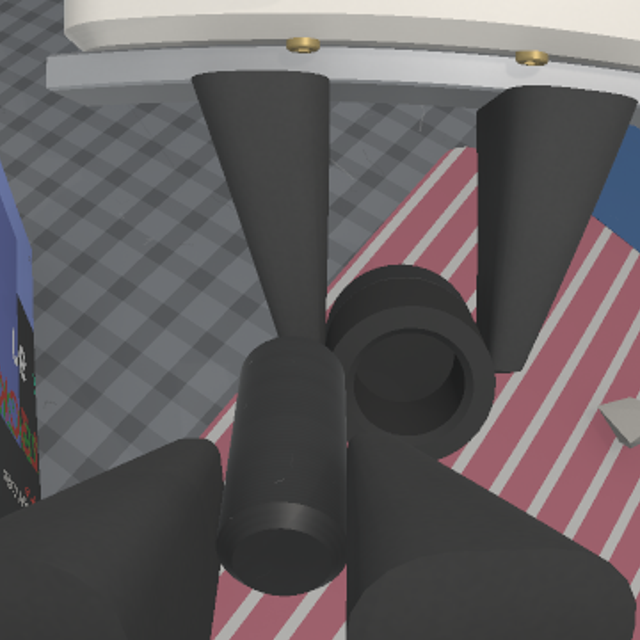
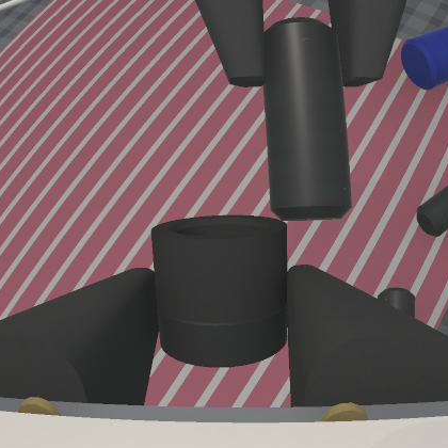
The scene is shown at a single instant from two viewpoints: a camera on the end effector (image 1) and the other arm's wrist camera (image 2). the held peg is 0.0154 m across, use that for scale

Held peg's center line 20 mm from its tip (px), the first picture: [288, 460]
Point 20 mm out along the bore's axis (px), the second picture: [213, 121]
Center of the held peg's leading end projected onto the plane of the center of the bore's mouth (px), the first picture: [293, 369]
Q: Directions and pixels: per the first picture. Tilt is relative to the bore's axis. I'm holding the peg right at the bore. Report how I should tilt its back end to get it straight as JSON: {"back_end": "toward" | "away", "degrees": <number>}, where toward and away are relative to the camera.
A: {"back_end": "toward", "degrees": 12}
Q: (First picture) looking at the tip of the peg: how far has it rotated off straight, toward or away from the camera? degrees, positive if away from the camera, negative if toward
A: -12°
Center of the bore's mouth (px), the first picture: [410, 388]
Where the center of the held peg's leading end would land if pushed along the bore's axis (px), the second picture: [311, 226]
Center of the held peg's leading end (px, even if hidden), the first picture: [292, 373]
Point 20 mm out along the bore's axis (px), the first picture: [422, 450]
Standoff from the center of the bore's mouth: 1.3 mm
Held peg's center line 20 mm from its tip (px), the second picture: [305, 115]
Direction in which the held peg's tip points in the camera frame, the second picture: [0.05, 0.99, 0.09]
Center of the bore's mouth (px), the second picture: [218, 225]
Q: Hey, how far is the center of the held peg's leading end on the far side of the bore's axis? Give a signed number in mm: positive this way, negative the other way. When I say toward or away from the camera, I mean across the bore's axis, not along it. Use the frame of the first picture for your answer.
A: -3.8
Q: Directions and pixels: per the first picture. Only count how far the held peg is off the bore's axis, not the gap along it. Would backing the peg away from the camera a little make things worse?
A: No
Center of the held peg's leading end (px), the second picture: [311, 219]
